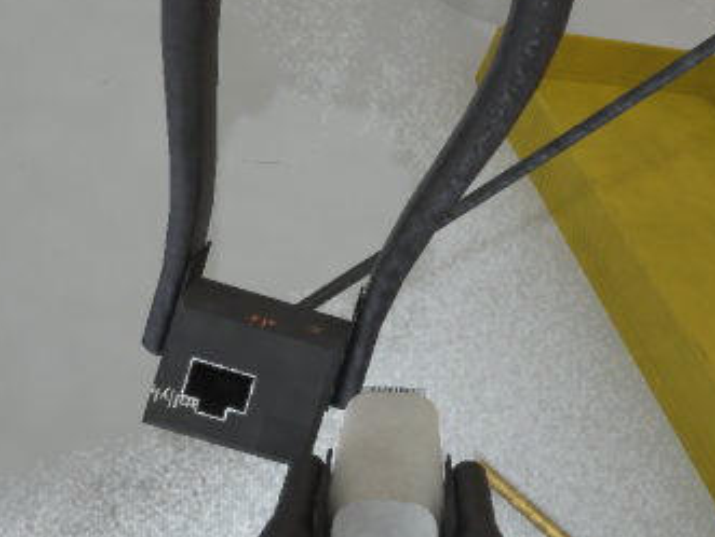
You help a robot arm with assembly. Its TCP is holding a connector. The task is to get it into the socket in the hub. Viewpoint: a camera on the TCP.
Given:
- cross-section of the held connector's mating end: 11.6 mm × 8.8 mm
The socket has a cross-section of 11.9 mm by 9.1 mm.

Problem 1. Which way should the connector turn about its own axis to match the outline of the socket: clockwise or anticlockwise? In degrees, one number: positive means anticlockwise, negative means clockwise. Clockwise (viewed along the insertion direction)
-14

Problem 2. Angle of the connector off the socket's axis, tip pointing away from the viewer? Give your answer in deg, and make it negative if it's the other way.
0

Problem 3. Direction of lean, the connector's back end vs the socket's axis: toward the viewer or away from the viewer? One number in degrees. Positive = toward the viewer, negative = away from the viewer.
0

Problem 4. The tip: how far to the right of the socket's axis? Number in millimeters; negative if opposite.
31.1

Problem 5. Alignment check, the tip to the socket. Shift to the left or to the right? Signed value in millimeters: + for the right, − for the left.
-31.1

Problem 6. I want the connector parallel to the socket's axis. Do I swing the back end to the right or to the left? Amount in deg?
0 degrees
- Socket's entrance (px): (218, 386)
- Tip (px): (392, 404)
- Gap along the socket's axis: 7.0 mm
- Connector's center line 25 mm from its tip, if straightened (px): (389, 456)
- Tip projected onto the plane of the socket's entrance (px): (392, 393)
